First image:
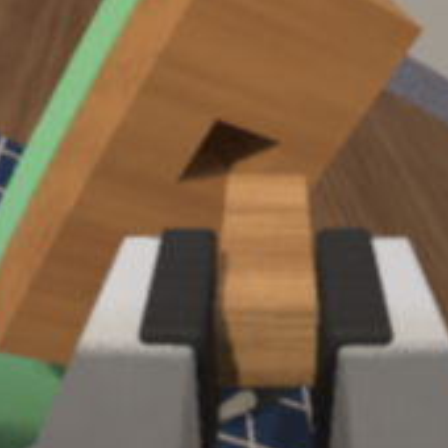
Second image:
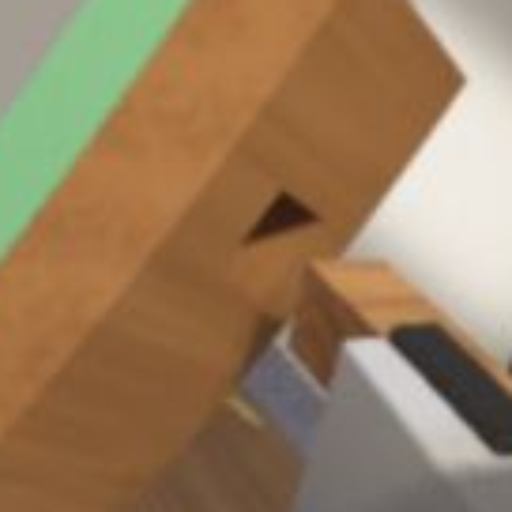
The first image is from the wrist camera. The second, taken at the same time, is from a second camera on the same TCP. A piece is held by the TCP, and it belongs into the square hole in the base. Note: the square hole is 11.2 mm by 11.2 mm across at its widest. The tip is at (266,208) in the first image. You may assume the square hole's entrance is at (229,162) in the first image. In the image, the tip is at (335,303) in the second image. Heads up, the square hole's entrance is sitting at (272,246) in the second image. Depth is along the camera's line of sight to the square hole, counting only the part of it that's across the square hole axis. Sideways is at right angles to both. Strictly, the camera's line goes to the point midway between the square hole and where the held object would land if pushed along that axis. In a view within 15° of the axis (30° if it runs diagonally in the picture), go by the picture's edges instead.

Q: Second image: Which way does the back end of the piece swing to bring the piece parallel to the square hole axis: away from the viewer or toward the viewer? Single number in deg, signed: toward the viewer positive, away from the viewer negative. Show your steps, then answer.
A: If it were straight, the piece would be seen about 64° from end-on
It's seen about 42° from end-on
Its back end leans 64 - 42 = 22° toward the viewer, so its tip points away from the viewer
Answer: -22
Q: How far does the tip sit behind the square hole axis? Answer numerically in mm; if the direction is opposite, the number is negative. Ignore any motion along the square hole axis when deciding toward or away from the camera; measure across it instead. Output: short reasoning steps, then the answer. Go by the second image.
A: The second image: tip at (335,303), square hole at (272,246)
The first image: tip at (266,208), square hole at (229,162)
Let g be the gap along the axis, d the offset away from the second image's camera, and s the offset downward in the second image
s ≈ -0.2 mm
In the second image it looks 9.2 mm out along the axis: 0.87 g + 0.5 d = 9.2
In the first image it looks 1.7 mm across the axis (right is positive): 0.54 d - 0.84 s = 1.7
Solving: g = 8.9 mm, d = 2.8 mm
Answer: 2.8
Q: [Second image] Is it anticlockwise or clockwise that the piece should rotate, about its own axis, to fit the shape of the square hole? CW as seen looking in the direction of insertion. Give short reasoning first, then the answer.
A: Across its tip, its midline runs from (325,344) to (346,260)
Matched to the square hole, that would run from (306,339) to (364,266)
So it's rolled about 31° anticlockwise
Answer: Clockwise
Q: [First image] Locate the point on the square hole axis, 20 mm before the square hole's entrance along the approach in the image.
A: (277,260)
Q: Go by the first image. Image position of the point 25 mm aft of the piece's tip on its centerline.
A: (266,324)
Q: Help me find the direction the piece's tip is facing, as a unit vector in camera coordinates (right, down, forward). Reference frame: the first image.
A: [0.01, -0.38, 0.92]
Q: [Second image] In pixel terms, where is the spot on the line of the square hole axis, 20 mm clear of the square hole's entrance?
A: (396,364)
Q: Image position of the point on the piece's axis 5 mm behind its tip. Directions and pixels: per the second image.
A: (358,326)
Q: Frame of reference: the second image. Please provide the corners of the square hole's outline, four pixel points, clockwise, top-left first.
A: (282,188), (323,219), (261,299), (216,274)
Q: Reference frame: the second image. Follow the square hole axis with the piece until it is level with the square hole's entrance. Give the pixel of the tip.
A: (282,253)
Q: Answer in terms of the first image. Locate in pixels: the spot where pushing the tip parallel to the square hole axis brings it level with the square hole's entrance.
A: (245,168)
